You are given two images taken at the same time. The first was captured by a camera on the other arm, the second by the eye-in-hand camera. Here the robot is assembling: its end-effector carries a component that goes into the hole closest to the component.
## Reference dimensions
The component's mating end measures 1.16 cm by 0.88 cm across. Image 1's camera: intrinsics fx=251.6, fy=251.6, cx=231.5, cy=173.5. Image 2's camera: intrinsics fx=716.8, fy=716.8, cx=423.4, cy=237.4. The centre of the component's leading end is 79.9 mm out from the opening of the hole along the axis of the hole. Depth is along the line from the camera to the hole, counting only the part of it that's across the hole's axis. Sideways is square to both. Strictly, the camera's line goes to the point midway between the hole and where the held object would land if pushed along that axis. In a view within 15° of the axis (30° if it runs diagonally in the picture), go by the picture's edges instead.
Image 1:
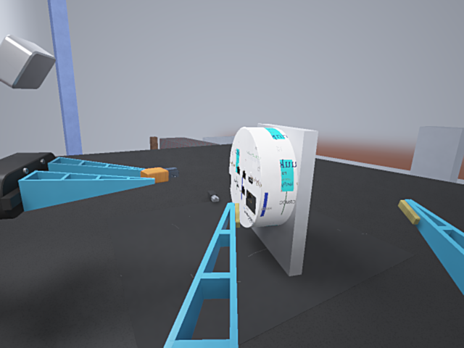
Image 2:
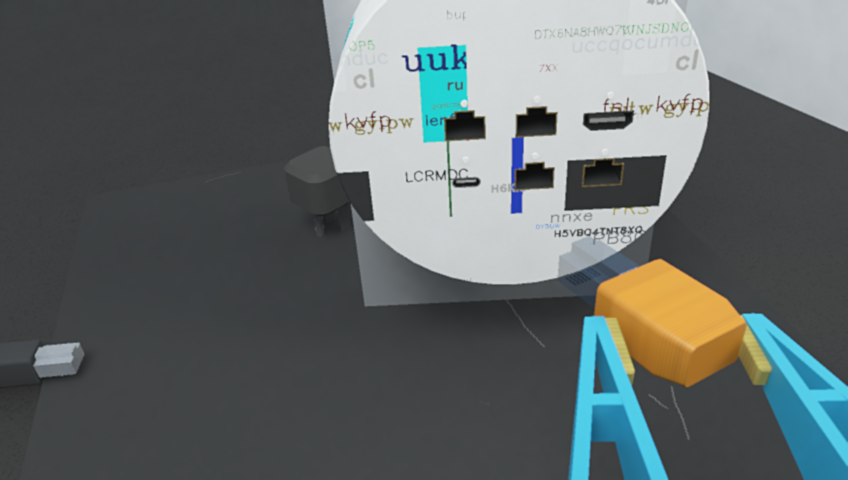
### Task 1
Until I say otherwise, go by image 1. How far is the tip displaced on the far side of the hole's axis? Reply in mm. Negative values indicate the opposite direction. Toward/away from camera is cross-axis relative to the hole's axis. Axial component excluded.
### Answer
0

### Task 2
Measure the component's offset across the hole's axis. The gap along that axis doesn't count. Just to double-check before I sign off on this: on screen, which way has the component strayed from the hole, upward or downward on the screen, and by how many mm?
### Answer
Upward, 6 mm

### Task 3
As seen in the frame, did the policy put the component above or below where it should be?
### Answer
Above

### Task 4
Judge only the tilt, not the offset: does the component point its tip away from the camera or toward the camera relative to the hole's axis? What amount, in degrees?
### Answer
Away, 30°

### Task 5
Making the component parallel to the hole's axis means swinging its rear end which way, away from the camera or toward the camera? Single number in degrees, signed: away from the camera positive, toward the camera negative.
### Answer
30

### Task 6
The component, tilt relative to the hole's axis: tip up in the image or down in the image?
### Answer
Up

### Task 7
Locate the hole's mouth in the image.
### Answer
(244, 175)

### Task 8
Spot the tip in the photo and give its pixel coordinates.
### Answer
(175, 172)

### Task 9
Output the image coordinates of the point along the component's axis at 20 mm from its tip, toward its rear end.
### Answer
(159, 174)

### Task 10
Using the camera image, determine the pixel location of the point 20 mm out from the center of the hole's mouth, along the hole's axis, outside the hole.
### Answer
(228, 175)

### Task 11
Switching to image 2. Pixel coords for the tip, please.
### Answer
(577, 259)

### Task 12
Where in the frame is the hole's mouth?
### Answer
(536, 124)

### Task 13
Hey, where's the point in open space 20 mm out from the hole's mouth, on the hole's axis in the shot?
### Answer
(545, 154)

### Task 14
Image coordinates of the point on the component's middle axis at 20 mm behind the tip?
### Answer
(643, 305)

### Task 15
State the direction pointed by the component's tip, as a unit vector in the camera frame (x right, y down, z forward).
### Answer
[-0.51, -0.44, 0.74]

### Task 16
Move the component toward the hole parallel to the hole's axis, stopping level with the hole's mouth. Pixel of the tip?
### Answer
(531, 109)

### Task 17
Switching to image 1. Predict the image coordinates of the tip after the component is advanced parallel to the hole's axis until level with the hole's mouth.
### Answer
(243, 170)

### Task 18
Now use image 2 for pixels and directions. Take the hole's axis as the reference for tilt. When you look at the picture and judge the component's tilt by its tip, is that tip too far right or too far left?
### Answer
The tip is too far left.

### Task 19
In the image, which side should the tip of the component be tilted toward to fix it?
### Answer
Right
